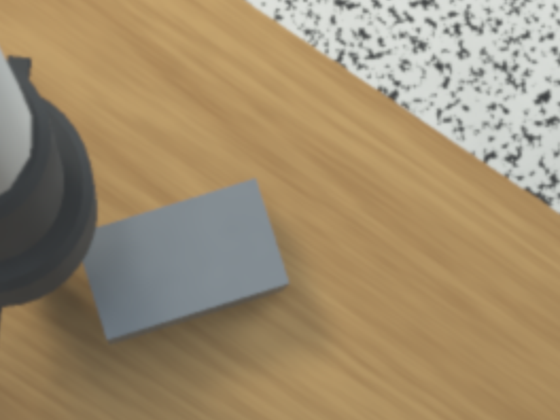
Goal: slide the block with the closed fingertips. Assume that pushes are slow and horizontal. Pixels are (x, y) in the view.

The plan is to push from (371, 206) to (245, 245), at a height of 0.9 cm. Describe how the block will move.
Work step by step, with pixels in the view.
In the view, it goes mostly left.
The center of mass is at (180, 263).
The push's line passes through the center of mass.
Pushing left, through the center of mass, slides it with almost no turn.
Answer: It slides along with almost no turn.
